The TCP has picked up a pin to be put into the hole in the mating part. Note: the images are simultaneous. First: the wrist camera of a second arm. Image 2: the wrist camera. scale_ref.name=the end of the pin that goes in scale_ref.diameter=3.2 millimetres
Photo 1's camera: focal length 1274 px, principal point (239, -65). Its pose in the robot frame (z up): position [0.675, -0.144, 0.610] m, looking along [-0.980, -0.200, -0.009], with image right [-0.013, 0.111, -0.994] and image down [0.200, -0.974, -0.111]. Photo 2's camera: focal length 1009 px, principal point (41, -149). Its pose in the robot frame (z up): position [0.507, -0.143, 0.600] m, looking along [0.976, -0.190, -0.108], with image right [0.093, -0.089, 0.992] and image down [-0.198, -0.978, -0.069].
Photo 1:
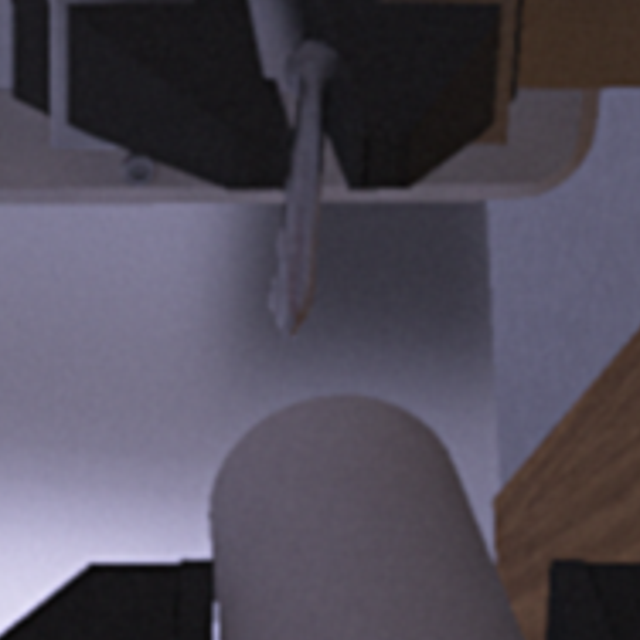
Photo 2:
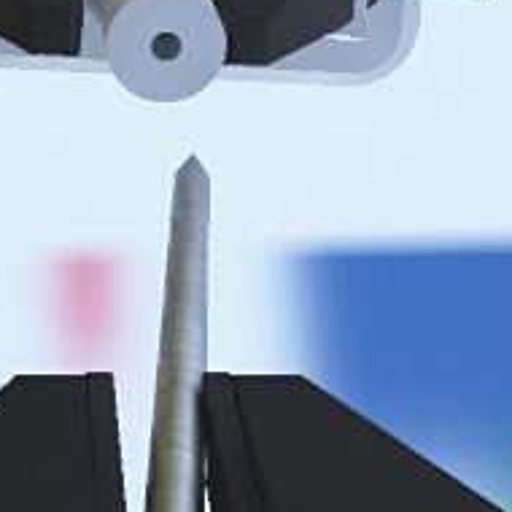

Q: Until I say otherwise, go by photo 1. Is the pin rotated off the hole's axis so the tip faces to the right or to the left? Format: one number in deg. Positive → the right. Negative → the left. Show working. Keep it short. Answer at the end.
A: Tip at (288, 337)
50 mm back along its center line: (313, 86)
If it were straight, that would be at (235, 99)
The difference has a component of 79.5 px to the right
At about 9.27 px/mm, that's 79.5 / 9.27 = 8.6 mm
Its rear end leans asin(8.6 / 50) = 10° that way, so its tip points to the left
Answer: -10
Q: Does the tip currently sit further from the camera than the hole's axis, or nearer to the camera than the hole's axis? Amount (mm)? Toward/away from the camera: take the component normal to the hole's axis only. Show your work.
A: Photo 1: tip at (288, 337), hole at (335, 508)
Photo 2: tip at (193, 156), hole at (166, 46)
Let g be the gap along the axis, d the offset away from photo 1's camera, and s the offset to the right in photo 1
s ≈ -0.5 mm
In photo 1 it looks 11.3 mm out along the axis: 0.61 g - 0.79 d = 11.3
In photo 2 it looks 10.1 mm out along the axis: 0.39 g + 0.79 d - 0.48 s = 10.1
Solving: g = 21.2 mm, d = 2.0 mm
Answer: further, 2.0 mm
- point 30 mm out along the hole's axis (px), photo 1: (275, 253)
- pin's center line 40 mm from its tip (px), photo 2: (175, 491)
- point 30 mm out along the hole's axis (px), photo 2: (209, 183)
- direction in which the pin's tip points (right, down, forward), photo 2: [0.17, -0.16, 0.97]
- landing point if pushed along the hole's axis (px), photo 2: (165, 64)
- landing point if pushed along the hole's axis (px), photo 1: (334, 543)
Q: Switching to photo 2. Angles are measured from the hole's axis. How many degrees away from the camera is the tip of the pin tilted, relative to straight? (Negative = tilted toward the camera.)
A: 5°
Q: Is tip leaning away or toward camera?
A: away
